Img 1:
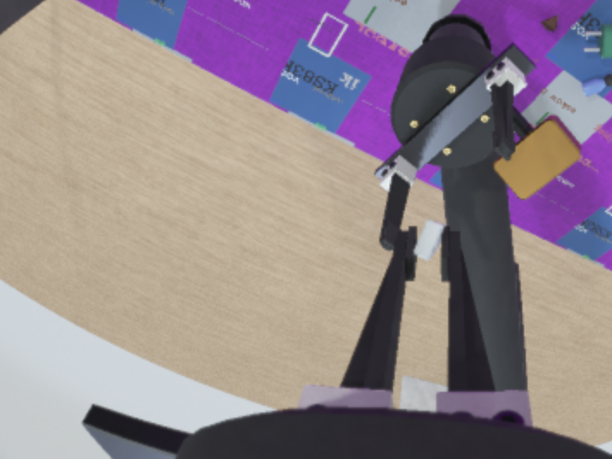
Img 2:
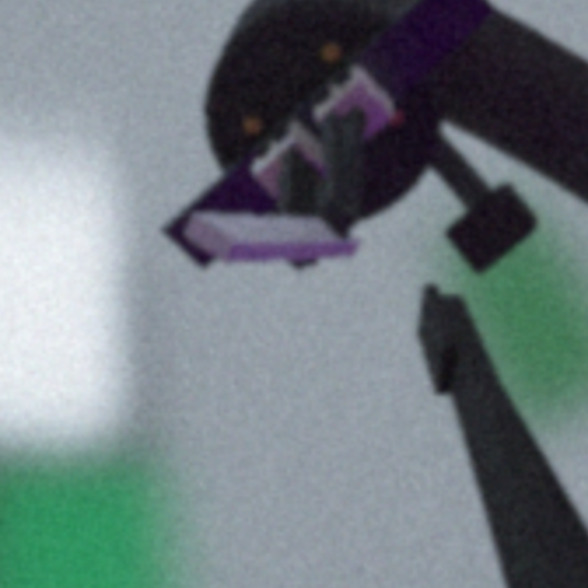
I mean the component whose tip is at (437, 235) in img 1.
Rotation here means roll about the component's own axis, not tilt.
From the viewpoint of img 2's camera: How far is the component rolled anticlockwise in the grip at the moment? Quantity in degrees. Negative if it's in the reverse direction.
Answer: 21.8
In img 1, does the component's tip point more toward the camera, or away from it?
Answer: away
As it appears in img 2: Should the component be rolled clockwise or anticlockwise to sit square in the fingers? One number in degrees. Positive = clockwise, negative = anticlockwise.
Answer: 21.8
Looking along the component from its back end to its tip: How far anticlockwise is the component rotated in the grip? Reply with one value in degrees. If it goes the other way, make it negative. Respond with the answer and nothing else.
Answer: -21.8
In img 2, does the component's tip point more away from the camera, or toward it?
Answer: toward
